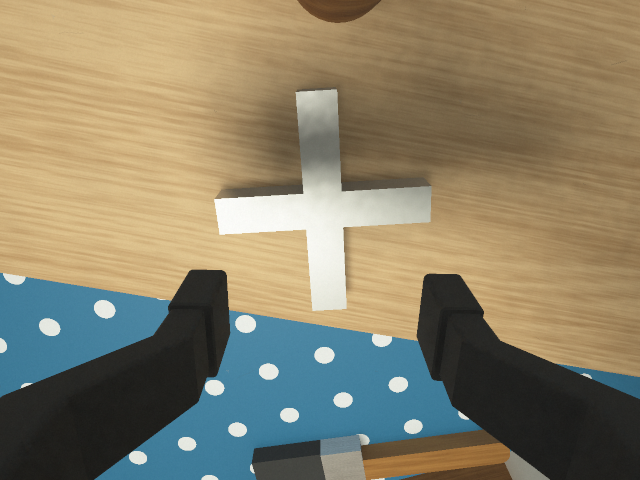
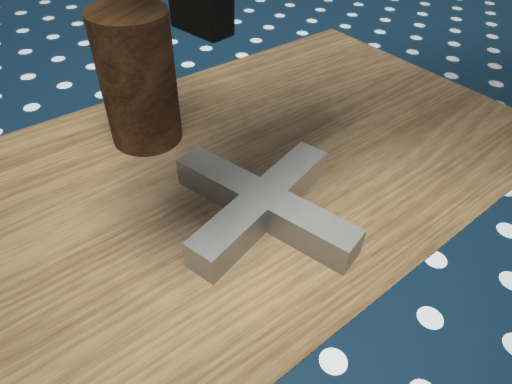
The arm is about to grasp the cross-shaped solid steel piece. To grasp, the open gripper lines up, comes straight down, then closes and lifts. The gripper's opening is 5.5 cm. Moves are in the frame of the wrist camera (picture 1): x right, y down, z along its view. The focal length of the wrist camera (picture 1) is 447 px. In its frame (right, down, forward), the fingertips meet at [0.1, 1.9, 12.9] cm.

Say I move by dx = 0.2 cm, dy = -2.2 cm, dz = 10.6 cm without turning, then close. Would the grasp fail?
Yes.
